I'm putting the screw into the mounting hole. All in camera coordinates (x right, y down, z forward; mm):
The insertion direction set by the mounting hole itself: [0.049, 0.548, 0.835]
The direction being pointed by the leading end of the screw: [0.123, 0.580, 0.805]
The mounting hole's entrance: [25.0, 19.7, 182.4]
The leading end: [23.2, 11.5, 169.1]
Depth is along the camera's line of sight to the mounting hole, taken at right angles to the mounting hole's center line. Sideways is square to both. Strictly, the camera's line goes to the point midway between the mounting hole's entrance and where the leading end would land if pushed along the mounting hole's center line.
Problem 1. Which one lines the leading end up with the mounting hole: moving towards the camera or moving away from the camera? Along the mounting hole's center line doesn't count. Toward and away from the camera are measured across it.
away
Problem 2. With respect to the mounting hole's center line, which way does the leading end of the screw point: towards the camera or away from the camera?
towards
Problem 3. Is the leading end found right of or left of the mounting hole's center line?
left
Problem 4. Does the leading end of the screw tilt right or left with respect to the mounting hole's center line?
right
